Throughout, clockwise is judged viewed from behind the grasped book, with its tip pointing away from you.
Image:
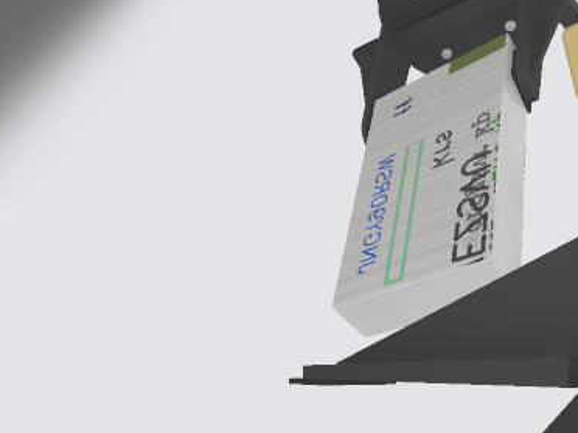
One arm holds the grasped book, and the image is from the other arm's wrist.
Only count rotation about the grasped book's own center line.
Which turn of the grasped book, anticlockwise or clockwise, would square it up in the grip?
anticlockwise
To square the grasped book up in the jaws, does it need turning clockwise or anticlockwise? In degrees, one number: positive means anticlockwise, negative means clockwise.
4
